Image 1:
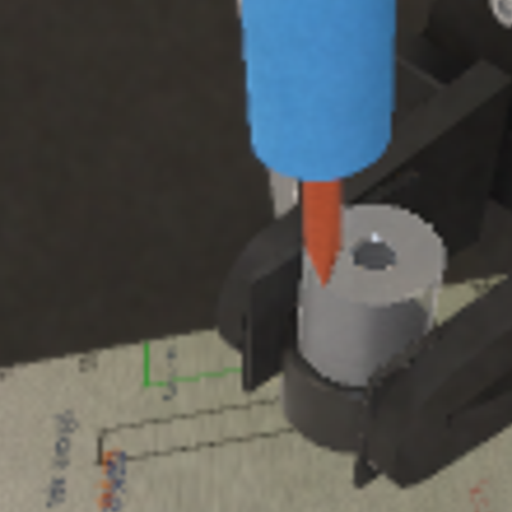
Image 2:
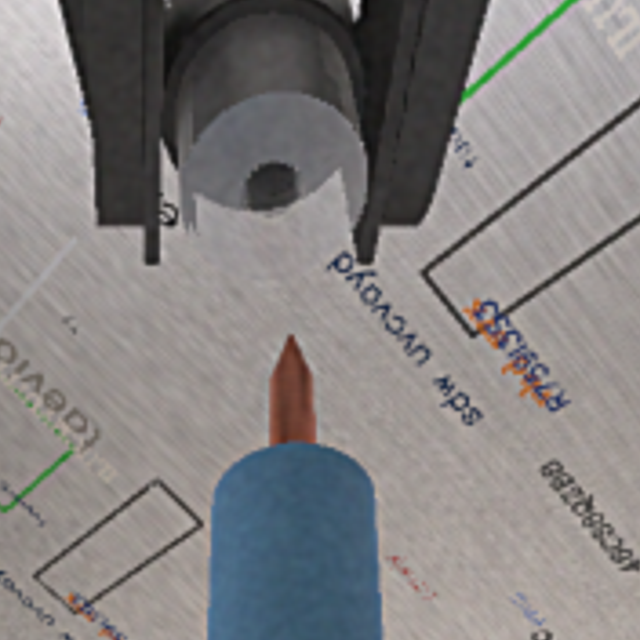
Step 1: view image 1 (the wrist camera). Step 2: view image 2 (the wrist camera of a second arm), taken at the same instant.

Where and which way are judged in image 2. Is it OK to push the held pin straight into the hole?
Not yet. Swing the held pin's tail end 4° to the right and 3° nearer to the camera, pivoting on its leading end. Move the held pin 10.5 mm nearer to the camera. Then guide it straight in.
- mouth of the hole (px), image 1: (374, 252)
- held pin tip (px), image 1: (324, 283)
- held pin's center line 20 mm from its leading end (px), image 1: (320, 126)
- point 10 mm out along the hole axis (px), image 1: (385, 180)
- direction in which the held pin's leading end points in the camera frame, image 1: [0.12, 0.53, 0.84]
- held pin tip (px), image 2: (291, 337)
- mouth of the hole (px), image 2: (272, 193)
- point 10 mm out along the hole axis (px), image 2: (281, 265)
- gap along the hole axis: 4.0 mm
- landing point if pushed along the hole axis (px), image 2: (287, 308)
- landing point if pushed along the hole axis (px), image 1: (321, 311)
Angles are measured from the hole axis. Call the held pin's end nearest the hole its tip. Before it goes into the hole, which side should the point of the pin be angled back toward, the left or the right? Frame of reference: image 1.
It should be angled back toward the left.
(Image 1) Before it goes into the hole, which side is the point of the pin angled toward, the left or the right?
It's angled toward the right.
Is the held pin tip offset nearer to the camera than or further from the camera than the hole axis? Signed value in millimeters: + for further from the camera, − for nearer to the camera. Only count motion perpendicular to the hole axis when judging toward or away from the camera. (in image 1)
-9.3
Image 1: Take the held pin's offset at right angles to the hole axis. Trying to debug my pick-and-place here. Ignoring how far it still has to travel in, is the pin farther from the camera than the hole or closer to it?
Closer
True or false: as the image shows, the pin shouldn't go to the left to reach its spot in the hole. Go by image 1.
True
